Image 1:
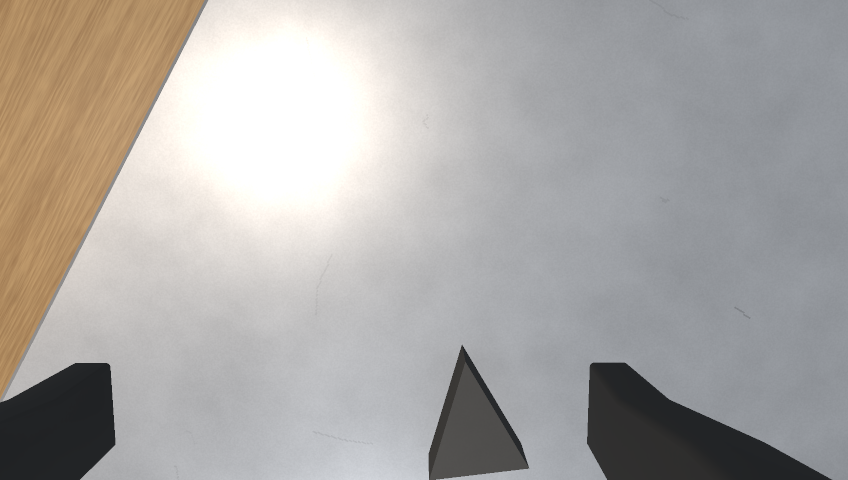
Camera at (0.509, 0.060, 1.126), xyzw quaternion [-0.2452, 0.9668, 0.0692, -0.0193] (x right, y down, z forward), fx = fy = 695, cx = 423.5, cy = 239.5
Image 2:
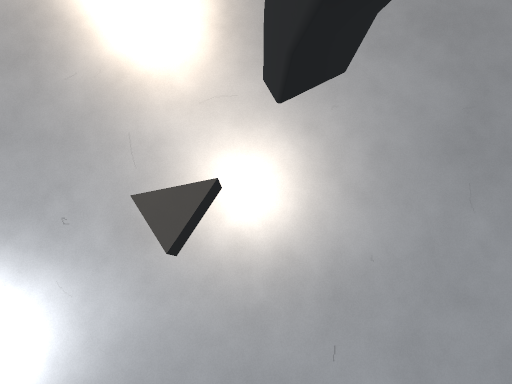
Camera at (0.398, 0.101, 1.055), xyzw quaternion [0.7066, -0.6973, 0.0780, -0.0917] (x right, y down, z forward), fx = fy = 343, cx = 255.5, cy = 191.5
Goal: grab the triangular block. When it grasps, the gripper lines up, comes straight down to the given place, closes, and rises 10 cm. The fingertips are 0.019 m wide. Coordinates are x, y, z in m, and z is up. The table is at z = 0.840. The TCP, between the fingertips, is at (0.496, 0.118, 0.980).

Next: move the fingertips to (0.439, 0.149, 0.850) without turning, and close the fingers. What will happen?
It's held firmly, and lifts cleanly.

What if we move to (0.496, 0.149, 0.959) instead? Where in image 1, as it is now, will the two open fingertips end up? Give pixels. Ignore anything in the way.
(98, 476) and (506, 476)

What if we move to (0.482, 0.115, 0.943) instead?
(221, 368) and (602, 367)

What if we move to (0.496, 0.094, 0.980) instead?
(159, 312) and (643, 312)
